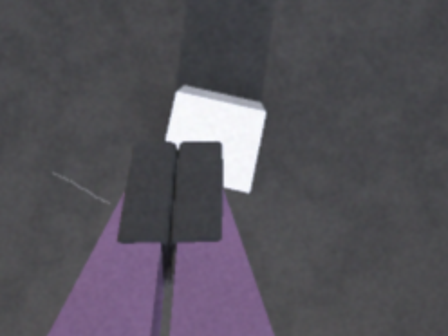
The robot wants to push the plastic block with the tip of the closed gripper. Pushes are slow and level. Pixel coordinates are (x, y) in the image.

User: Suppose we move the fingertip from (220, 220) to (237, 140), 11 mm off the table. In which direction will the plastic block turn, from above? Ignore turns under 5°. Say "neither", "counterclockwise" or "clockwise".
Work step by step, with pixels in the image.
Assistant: In the image, it goes mostly up.
The center of mass is at (214, 134).
The push's line passes right of the center of mass.
Pushing up, right of the center of mass, turns it counterclockwise.
Answer: counterclockwise
